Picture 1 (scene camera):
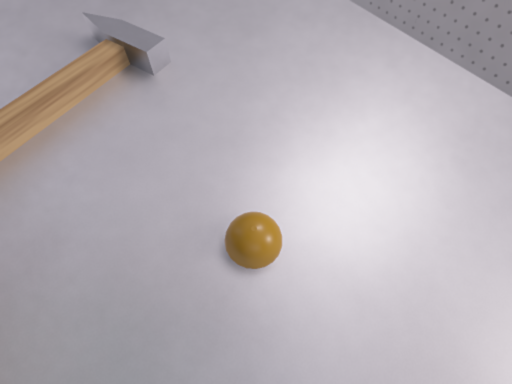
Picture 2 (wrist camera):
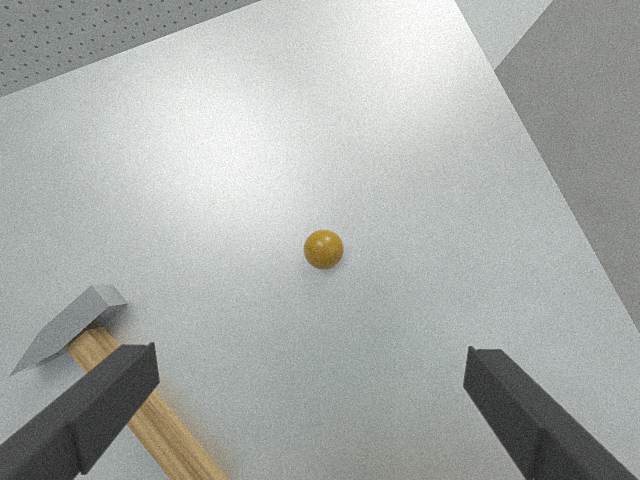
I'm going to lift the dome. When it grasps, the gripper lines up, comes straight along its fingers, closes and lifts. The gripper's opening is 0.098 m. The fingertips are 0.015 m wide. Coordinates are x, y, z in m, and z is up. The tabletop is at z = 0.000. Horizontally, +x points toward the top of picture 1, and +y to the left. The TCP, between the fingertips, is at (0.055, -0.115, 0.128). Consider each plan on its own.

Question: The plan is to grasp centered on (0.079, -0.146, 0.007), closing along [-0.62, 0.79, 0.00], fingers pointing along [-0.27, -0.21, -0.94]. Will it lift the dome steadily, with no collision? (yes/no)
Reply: no

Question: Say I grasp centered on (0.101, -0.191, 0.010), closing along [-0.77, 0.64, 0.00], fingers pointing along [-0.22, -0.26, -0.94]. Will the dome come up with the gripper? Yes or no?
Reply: No
